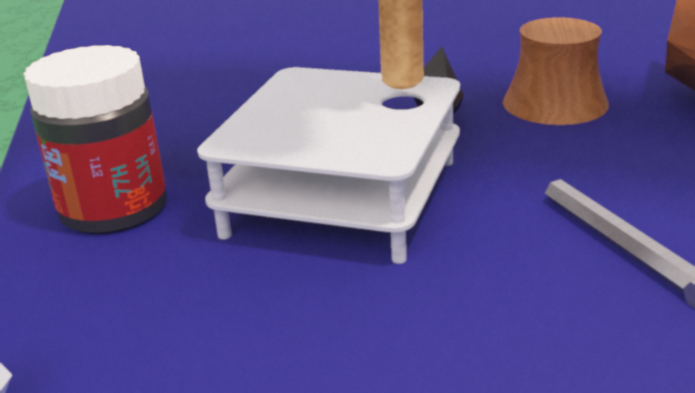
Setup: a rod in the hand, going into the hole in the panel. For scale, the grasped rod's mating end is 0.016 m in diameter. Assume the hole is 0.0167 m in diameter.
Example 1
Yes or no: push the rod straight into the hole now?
Yes. It's lined up and straight, so guide it straight in.
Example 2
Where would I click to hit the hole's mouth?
[402, 100]
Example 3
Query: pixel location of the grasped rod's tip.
[402, 83]
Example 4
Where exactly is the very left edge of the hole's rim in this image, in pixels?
[381, 101]
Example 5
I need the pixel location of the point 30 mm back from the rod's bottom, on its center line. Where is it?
[400, 6]
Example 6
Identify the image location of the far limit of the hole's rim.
[402, 92]
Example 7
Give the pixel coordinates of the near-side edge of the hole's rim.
[403, 109]
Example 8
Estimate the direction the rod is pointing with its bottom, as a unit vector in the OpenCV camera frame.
[0.06, 0.87, 0.49]
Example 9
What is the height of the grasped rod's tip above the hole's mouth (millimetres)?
7.2 mm
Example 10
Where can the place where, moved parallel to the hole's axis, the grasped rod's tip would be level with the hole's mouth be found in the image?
[403, 100]
